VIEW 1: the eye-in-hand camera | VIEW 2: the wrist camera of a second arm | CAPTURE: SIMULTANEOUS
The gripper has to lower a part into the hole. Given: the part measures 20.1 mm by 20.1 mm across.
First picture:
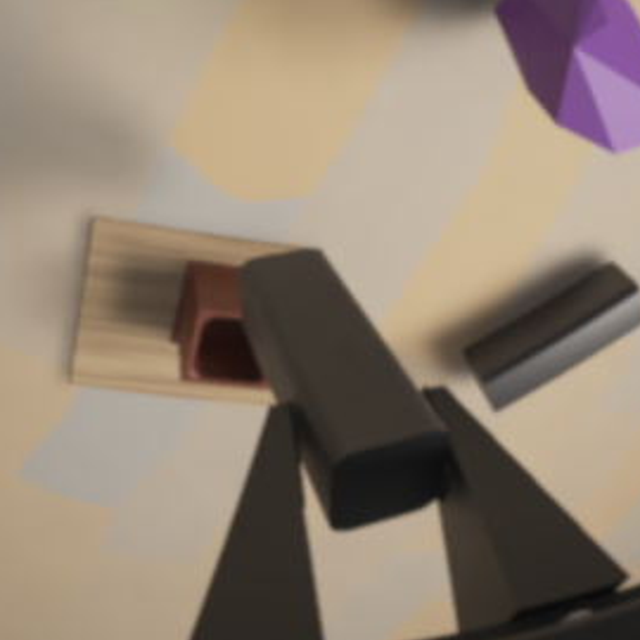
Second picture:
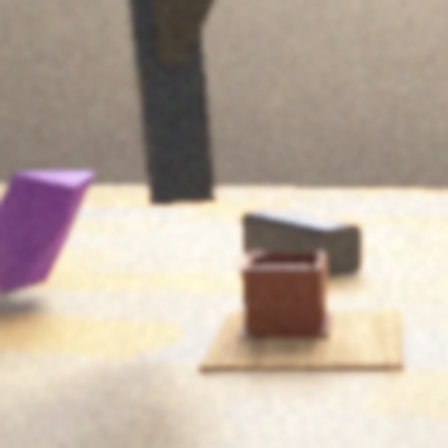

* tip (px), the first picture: (283,290)
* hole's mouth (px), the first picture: (235,352)
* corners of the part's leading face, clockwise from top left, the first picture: (238,259), (325,244), (325,317), (242,333)
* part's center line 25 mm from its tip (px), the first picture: (319,355)
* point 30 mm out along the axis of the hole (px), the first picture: (249,428)
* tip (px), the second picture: (182,204)
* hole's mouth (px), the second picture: (284,260)
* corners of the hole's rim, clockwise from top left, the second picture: (255,254), (319,253), (315,266), (247,267)
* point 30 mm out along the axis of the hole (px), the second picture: (279,161)
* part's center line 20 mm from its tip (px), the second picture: (176,136)
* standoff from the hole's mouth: 17.4 mm
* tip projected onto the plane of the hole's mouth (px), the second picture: (187,260)
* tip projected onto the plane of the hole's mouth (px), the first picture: (271,252)
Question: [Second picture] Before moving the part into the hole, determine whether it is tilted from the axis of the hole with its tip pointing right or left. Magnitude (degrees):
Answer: 1° right
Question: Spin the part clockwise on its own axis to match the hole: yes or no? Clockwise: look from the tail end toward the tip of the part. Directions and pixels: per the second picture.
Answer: yes
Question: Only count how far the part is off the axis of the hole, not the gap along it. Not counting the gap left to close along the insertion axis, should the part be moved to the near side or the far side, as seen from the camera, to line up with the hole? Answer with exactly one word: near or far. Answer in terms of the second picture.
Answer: near
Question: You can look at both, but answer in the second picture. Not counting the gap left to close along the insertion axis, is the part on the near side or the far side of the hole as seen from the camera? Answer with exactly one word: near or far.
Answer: far
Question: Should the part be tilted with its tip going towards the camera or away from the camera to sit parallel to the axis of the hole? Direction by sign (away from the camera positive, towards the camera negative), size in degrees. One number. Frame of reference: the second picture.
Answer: 6
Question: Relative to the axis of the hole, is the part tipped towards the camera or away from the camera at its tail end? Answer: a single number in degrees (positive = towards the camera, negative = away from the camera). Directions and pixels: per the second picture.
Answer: -6
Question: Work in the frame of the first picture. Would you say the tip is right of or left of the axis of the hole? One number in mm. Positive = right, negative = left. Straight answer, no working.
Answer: 15.1
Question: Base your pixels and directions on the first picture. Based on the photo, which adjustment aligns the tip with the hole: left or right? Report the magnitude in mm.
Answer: 15.1 mm left
